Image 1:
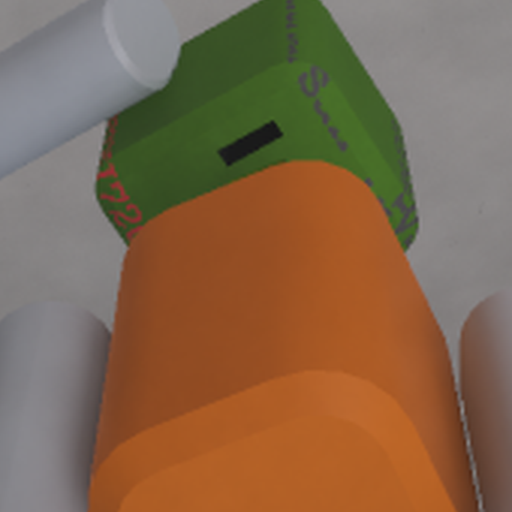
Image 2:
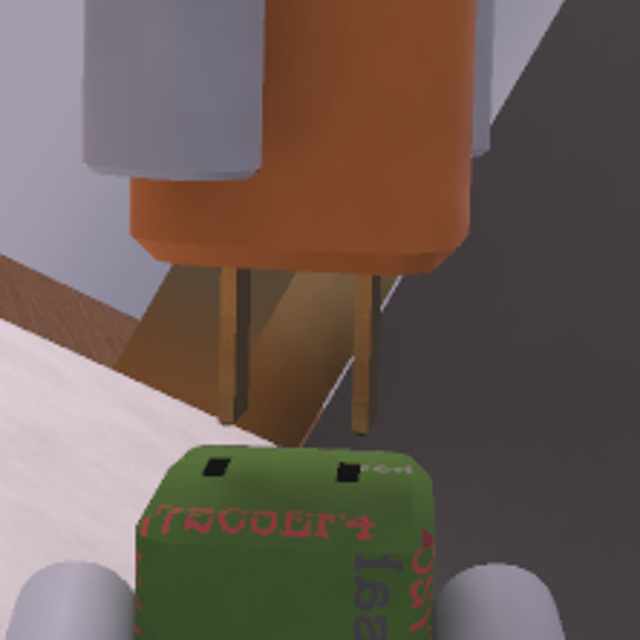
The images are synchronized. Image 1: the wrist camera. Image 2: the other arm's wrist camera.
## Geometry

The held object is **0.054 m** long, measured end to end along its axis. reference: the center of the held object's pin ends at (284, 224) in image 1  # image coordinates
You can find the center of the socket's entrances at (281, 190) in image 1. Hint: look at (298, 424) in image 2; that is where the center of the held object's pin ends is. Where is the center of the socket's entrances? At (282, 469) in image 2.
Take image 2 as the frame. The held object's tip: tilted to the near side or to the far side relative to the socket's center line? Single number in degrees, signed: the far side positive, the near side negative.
0
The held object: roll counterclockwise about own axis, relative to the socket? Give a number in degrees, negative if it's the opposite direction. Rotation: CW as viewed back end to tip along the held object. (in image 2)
-7
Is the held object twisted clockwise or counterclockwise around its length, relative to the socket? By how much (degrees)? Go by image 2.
7 deg clockwise
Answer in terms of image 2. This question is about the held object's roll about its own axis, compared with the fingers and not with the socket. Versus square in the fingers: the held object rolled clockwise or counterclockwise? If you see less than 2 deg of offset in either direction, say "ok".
counterclockwise
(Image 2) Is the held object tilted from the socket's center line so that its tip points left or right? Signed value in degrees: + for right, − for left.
0
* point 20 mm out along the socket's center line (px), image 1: (284, 289)
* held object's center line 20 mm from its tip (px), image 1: (288, 330)
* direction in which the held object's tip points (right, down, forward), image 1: [-0.01, -0.29, 0.96]
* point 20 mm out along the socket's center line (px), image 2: (287, 263)
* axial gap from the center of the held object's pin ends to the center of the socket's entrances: 5 mm
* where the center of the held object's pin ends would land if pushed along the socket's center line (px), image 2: (297, 471)
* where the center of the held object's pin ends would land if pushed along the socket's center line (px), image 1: (284, 203)
